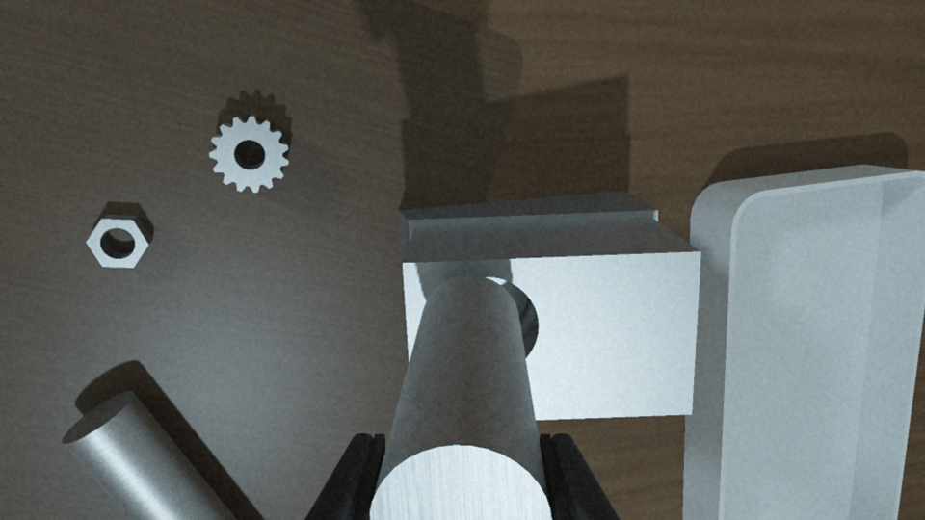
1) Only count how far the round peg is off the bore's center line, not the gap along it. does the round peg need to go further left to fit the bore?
no
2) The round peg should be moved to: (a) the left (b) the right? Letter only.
b
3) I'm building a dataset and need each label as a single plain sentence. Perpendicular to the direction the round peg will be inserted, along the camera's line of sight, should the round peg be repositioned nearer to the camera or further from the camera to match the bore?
It should be repositioned further from the camera.
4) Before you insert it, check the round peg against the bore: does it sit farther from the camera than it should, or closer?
Closer
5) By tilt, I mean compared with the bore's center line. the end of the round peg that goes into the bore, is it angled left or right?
right
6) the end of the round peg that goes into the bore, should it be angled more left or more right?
left
